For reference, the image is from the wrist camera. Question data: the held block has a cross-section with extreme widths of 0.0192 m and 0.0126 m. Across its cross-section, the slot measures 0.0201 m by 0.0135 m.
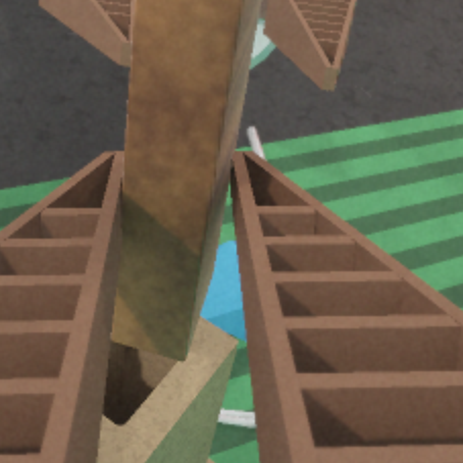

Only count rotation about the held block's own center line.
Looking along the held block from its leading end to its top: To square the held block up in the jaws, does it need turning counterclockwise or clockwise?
Clockwise
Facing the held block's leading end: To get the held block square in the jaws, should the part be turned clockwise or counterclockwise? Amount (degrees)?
Clockwise, 16°
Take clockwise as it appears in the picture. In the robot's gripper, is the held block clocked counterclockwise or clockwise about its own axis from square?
Clockwise
